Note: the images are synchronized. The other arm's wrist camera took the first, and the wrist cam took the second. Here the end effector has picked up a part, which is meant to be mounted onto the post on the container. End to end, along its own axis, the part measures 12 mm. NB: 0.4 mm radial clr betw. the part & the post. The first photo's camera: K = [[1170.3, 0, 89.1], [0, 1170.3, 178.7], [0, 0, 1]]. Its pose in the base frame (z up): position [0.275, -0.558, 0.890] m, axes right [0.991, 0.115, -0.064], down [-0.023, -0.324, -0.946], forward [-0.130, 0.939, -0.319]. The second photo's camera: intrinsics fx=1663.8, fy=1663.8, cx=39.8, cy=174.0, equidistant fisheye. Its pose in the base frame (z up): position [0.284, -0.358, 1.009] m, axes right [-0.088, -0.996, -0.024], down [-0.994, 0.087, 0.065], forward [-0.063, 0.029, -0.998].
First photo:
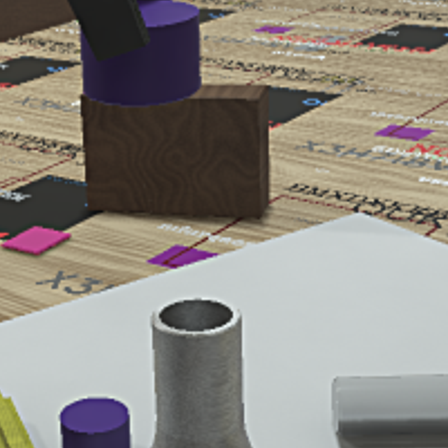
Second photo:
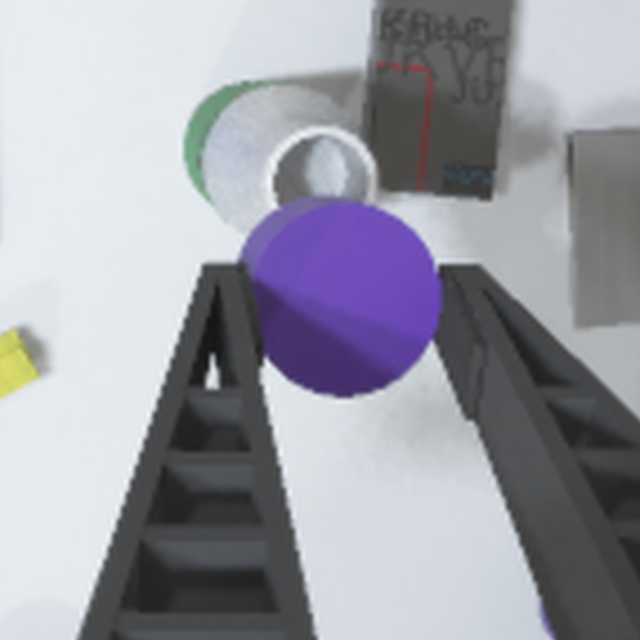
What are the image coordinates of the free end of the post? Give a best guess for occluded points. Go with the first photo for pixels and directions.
(196, 314)

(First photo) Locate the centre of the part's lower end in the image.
(142, 88)

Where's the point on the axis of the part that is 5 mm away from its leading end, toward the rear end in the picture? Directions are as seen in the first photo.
(140, 57)

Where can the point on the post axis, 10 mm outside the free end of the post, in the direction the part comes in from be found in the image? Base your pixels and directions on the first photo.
(193, 257)

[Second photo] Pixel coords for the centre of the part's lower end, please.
(322, 285)

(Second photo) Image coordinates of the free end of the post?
(321, 183)

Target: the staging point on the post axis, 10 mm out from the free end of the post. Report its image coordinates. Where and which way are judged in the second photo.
(333, 189)

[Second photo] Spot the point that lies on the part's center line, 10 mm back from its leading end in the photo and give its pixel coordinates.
(342, 298)

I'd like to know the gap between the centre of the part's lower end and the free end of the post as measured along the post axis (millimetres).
36.1 mm

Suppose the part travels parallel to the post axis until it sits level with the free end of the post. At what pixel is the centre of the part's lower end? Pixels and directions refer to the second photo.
(279, 247)

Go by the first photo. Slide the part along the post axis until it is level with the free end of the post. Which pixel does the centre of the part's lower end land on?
(152, 300)

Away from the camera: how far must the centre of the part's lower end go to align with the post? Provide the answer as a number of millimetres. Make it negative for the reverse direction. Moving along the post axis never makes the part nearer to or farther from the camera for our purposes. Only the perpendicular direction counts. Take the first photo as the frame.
-6.1

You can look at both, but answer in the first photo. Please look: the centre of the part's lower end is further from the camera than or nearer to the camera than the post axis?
Further

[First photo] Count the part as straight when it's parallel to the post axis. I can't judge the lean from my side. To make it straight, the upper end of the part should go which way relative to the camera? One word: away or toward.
away

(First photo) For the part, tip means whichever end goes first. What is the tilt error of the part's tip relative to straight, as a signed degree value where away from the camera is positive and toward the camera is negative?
+2.5°

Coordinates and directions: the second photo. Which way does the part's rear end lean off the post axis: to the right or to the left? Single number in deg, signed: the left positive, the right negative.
-2.4
